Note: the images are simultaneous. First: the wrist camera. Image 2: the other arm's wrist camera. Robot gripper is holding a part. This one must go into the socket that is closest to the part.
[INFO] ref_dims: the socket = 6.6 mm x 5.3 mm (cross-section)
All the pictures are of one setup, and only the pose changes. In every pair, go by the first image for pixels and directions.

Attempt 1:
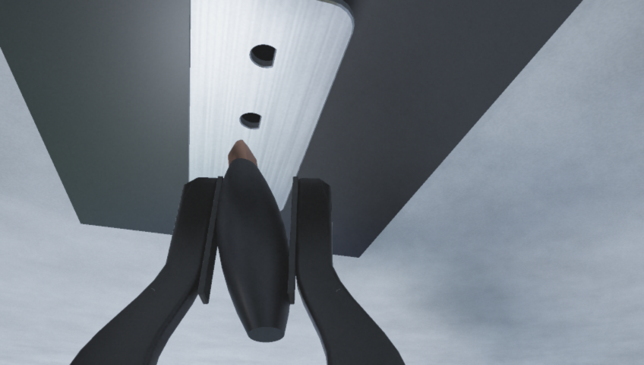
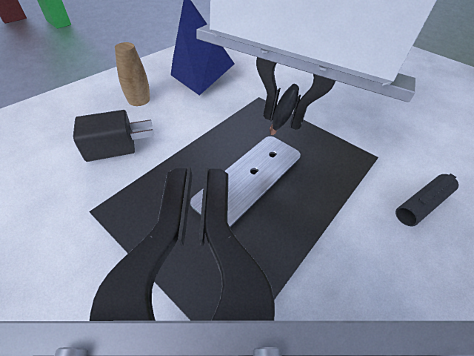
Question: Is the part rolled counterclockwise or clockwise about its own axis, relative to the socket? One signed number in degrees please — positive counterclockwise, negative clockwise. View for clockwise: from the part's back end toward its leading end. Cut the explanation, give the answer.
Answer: 34
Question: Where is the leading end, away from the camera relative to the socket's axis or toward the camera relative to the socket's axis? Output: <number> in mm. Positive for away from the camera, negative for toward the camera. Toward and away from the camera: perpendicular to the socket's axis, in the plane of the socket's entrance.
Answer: 3.6
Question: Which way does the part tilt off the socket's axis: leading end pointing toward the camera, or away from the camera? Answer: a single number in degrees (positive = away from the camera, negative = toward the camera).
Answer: 8
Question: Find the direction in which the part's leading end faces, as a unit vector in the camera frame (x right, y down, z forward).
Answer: [-0.20, -0.79, 0.58]

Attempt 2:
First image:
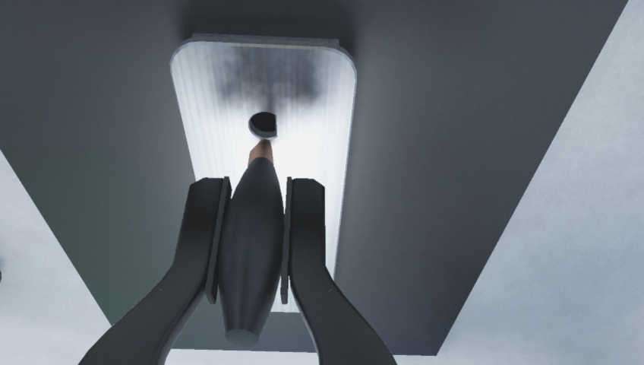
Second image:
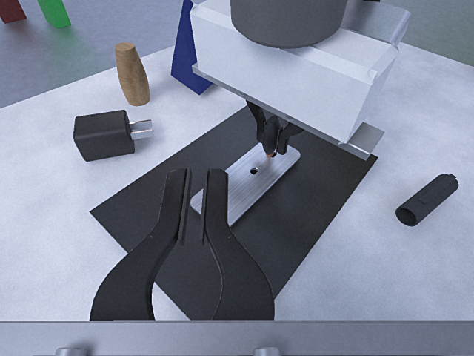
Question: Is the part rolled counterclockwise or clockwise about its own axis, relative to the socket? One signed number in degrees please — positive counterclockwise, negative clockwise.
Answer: 2
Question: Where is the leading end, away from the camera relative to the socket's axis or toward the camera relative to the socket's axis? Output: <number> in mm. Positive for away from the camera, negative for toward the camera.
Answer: 4.4
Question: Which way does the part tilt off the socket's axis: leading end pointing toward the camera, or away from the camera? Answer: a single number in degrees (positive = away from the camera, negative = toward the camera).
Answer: -7
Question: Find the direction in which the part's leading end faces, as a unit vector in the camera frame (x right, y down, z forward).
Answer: [0.02, -0.80, 0.61]

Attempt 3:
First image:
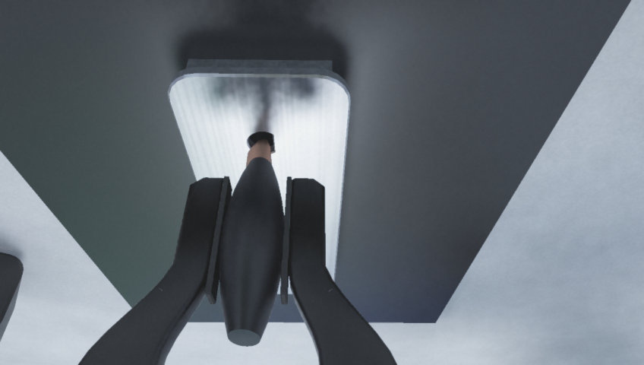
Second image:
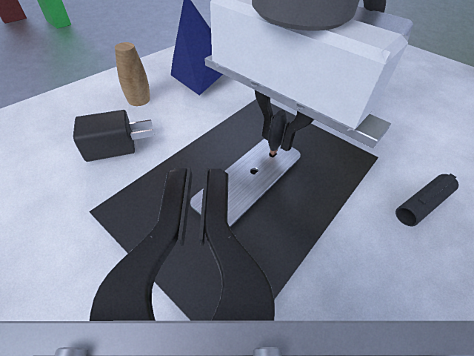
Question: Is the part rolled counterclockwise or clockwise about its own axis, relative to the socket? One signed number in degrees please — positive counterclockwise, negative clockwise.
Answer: 0
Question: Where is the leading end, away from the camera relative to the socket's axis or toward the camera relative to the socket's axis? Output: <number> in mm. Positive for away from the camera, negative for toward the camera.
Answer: 0.0
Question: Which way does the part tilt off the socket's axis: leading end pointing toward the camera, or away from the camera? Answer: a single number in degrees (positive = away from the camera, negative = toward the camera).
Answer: 0
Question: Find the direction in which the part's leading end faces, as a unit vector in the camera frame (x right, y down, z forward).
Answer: [0.00, -0.80, 0.61]
